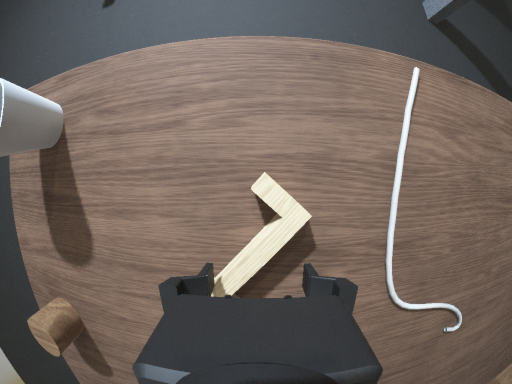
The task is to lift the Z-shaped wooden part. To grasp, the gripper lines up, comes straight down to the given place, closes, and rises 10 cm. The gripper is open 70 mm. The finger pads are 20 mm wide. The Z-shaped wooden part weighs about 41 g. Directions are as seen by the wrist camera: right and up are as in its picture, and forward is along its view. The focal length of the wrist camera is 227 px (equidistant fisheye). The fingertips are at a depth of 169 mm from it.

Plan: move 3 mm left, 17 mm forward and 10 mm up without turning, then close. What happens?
It's held firmly, and lifts cleanly.

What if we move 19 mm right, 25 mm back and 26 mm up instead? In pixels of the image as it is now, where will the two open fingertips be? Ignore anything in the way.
[233, 252] and [338, 250]

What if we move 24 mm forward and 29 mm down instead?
[219, 294] and [296, 294]

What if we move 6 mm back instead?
[212, 277] and [304, 277]
